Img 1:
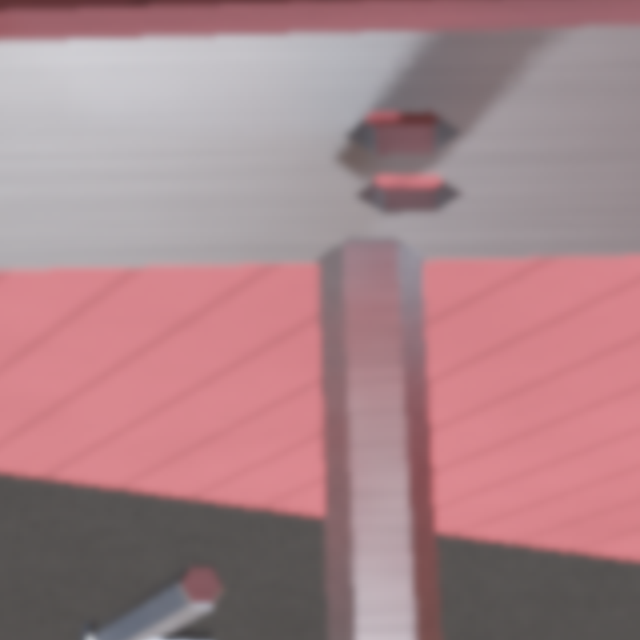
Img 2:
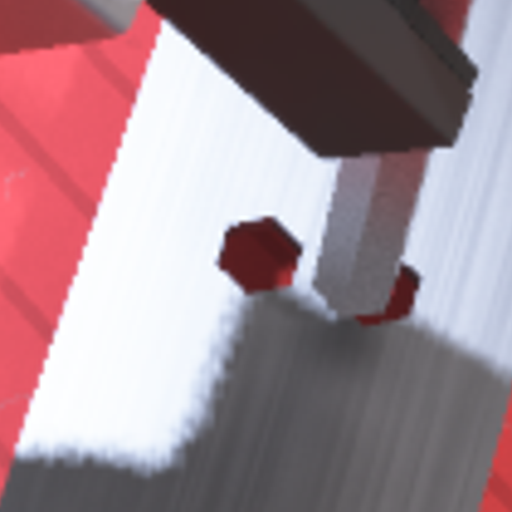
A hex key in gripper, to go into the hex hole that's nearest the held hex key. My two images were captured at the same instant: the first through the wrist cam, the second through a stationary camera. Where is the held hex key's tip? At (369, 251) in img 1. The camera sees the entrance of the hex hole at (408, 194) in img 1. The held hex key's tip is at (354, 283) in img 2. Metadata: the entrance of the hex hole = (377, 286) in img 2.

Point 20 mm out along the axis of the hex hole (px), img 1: (410, 401)
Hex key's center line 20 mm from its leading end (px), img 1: (378, 467)
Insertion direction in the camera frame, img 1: [0.00, -0.94, 0.35]
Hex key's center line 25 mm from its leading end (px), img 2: (383, 166)
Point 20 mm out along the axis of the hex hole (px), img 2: (390, 199)
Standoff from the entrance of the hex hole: 0.0064 m
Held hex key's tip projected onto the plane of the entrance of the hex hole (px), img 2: (350, 309)
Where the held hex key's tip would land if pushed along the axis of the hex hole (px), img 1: (369, 186)
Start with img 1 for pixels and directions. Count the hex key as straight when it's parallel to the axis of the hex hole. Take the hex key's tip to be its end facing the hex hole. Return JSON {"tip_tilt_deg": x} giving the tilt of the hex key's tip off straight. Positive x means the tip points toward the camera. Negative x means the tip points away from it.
{"tip_tilt_deg": 3}
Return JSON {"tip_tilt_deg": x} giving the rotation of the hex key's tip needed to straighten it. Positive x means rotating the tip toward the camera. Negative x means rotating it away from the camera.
{"tip_tilt_deg": -3}
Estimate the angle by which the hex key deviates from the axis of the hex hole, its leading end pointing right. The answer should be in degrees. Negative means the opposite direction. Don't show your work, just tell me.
-2
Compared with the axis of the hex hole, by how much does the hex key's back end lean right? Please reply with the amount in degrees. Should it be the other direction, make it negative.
2
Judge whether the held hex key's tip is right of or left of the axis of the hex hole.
Left
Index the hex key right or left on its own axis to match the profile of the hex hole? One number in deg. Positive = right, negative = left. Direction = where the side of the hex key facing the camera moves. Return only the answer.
-3
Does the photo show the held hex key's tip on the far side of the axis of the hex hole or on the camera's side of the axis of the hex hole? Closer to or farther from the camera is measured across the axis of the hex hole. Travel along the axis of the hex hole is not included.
Camera's side
